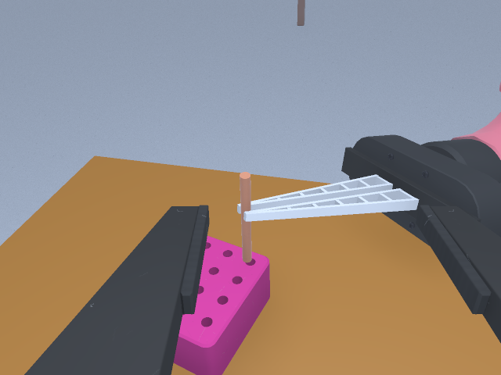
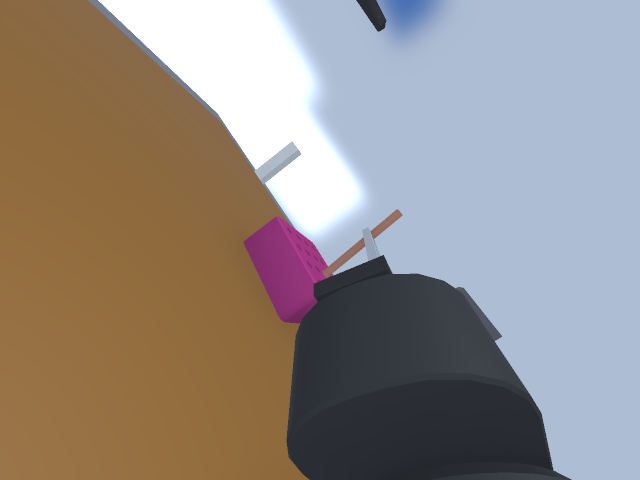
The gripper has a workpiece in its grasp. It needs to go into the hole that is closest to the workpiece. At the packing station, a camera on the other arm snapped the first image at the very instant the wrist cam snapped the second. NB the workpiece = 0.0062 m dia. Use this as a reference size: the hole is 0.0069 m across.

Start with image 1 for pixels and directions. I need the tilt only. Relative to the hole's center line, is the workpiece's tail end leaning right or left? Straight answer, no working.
right
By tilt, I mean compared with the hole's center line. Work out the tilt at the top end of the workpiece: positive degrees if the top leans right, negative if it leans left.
+2°
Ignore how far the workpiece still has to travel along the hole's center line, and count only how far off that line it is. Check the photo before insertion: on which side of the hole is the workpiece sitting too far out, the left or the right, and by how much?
The left, 2.1 mm
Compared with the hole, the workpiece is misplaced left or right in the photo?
Left
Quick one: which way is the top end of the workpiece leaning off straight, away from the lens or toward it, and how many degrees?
Toward the lens, 4°
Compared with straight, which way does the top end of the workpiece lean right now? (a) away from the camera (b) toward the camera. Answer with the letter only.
b
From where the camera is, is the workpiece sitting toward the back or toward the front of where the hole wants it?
front
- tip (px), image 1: [247, 259]
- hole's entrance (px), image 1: [250, 261]
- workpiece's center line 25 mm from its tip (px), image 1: [246, 233]
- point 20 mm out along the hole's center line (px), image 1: [249, 240]
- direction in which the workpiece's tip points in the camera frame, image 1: [0.01, 0.76, 0.65]
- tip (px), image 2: [324, 274]
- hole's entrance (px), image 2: [320, 283]
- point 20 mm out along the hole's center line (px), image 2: [342, 268]
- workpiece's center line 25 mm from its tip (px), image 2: [349, 253]
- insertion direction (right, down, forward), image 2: [-0.80, 0.59, 0.12]
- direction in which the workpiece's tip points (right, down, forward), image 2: [-0.75, 0.64, 0.15]
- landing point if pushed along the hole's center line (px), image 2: [318, 279]
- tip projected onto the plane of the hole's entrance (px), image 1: [247, 265]
